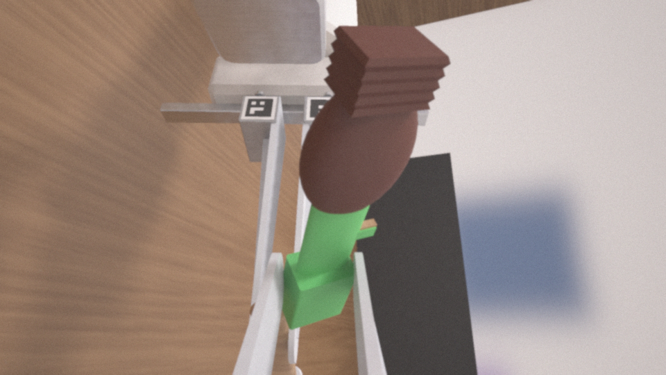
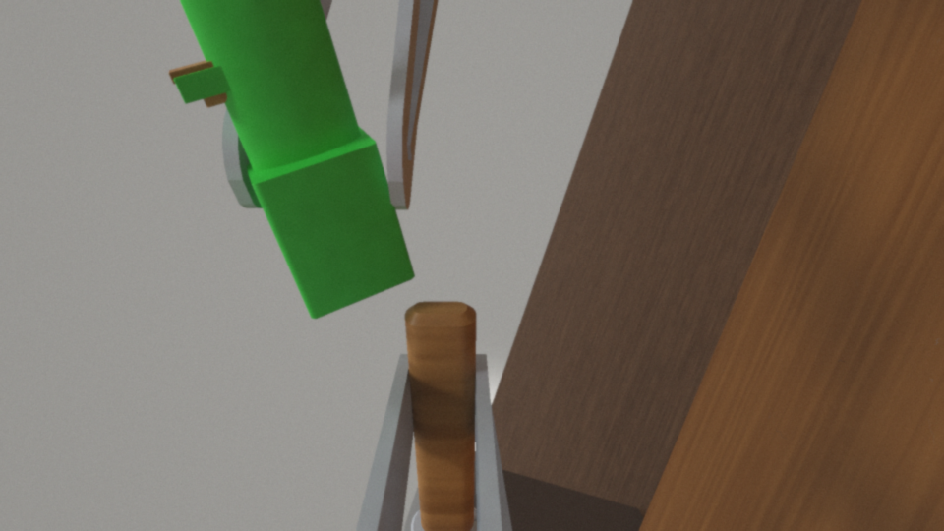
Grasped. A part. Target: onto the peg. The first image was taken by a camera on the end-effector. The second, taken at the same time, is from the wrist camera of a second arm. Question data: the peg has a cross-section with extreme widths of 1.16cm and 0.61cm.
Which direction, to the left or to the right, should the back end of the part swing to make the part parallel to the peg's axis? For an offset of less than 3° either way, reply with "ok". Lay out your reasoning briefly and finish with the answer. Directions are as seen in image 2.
Leading end at (356, 282)
30 mm back along its center line: (287, 93)
If it were straight, that would be at (330, 88)
The difference has a component of 44.5 px to the left
At about 8.07 px/mm, that's 44.5 / 8.07 = 5.5 mm
Its back end leans asin(5.5 / 30) = 11° that way, so its leading end points to the right
Answer: right
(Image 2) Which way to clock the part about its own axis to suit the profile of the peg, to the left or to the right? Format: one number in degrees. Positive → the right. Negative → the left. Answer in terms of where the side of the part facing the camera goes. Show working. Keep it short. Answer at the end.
Across its leading end, its midline runs from (305, 303) to (405, 263)
Matched to the peg, that would run from (306, 290) to (407, 274)
So it's rolled about 25° to the right
Answer: -25
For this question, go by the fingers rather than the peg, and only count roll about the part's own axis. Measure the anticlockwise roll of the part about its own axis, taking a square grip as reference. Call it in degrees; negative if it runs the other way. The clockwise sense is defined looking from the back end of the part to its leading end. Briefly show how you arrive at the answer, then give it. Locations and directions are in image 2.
Across its leading end, its midline runs from (305, 303) to (405, 263)
Square in the fingers, that would run from (306, 290) to (407, 274)
So it's rolled about 24° anticlockwise
Answer: +24
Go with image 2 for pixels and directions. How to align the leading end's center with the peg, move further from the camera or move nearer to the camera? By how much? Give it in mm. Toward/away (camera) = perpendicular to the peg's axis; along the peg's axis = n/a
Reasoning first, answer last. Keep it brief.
Image 2: leading end at (356, 282), peg at (440, 307)
Image 1: leading end at (309, 305), peg at (267, 307)
Let g be the gap along the axis, d the offset away from image 2's camera, and s the offset to the right in image 2
s ≈ -12.8 mm
In image 2 it looks 4.4 mm out along the axis: 0.79 g + 0.61 d + 0.06 s = 4.4
In image 1 it looks -2.6 mm out along the axis: 0.48 g - 0.86 d + 0.15 s = -2.6
Solving: g = 4.1 mm, d = 3.1 mm
Answer: nearer, 3.1 mm
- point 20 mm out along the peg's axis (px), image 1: (260, 272)
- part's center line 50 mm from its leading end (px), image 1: (346, 190)
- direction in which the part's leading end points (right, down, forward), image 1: [-0.19, 0.69, 0.69]
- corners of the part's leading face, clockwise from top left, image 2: (299, 286), (394, 248), (416, 278), (312, 321)
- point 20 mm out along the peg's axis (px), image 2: (436, 193)
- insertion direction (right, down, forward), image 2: [0.00, 0.83, 0.55]
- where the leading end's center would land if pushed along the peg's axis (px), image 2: (359, 303)
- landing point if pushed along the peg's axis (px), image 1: (309, 311)
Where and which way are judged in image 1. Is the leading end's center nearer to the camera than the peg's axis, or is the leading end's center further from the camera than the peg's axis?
nearer
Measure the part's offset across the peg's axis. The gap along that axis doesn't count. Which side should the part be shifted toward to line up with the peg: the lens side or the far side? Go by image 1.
the far side
